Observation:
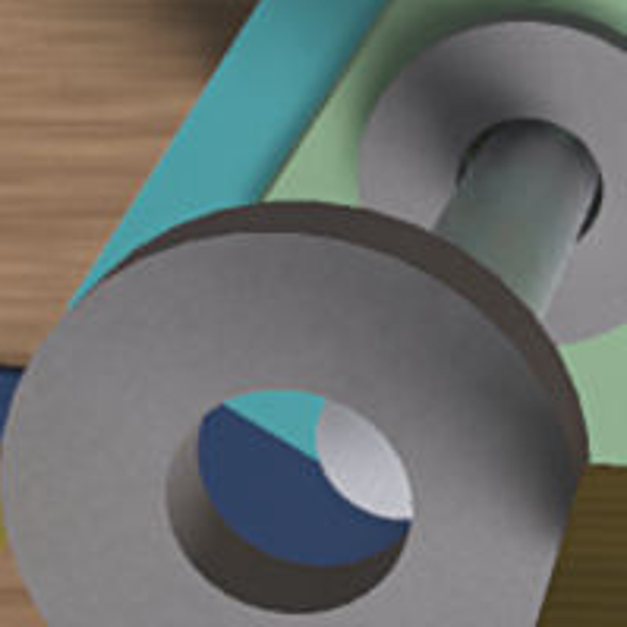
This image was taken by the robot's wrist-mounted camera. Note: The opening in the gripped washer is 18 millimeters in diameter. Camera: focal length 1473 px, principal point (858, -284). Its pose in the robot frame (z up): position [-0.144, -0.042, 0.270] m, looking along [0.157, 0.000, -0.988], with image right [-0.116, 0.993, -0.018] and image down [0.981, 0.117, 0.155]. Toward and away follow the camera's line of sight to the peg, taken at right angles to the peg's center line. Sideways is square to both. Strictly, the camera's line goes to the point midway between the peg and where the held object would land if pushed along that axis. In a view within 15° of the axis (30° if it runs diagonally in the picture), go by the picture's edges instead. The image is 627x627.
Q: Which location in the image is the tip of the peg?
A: (400, 442)
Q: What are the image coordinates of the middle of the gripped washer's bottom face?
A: (314, 458)
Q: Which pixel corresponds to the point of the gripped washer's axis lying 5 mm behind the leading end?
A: (288, 503)
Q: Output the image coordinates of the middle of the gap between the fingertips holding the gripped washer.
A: (296, 501)
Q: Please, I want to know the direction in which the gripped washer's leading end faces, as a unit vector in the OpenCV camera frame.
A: [0.02, -0.16, 0.99]
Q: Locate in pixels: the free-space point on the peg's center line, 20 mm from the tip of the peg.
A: (314, 611)
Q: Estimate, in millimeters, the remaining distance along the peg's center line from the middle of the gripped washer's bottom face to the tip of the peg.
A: 18 mm
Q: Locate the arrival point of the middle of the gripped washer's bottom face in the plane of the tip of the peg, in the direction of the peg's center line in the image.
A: (394, 322)
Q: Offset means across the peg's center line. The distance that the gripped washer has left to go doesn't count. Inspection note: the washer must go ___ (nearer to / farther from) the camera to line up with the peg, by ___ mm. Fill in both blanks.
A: Farther from, 10 mm
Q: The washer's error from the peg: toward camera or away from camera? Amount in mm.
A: Toward camera, 10 mm.
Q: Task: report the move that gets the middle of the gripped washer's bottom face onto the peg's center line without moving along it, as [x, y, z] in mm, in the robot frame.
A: [11.5, 1.3, 0.0]
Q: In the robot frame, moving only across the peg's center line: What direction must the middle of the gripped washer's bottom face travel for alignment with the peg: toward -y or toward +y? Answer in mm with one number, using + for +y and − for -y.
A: 1
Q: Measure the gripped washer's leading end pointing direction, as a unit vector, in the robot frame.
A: [0.00, 0.00, -1.00]
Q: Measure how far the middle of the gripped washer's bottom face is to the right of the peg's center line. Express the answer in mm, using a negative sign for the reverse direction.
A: -6
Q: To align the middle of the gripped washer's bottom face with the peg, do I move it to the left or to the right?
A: right
